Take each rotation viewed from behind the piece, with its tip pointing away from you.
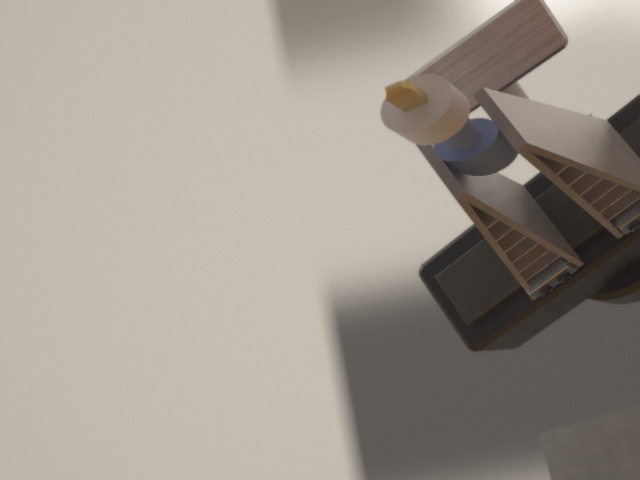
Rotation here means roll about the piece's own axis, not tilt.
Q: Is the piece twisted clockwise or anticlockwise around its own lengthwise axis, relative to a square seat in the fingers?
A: Anticlockwise
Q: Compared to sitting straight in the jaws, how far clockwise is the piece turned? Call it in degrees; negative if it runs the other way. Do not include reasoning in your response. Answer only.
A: -20
